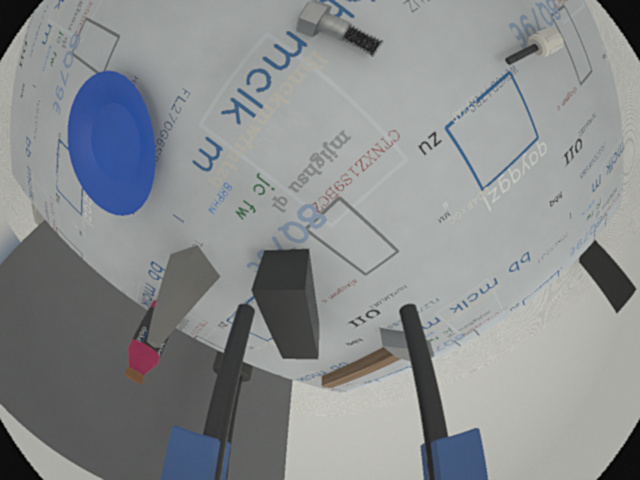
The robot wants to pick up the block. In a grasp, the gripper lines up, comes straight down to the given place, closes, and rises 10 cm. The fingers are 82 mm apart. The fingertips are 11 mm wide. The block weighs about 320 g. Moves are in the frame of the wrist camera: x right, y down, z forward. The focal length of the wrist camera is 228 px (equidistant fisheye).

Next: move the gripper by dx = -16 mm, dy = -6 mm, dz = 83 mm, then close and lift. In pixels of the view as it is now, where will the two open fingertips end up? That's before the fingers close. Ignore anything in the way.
(263, 276) and (352, 276)

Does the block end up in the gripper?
No.
